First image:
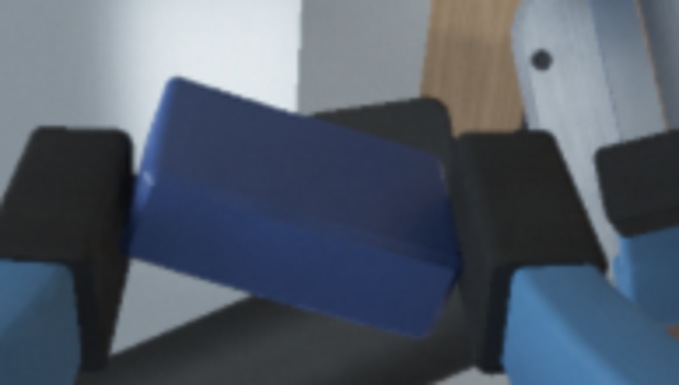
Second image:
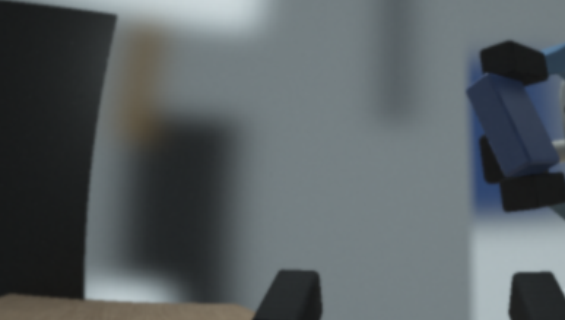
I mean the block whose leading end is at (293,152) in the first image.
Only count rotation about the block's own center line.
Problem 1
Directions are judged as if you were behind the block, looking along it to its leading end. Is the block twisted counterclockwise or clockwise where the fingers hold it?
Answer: Clockwise

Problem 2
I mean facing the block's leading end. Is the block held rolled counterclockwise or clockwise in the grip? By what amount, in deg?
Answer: 19° counterclockwise

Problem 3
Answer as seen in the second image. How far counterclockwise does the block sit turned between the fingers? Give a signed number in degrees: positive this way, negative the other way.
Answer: 19

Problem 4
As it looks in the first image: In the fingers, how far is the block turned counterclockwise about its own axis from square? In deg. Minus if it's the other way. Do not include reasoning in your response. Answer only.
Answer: -19
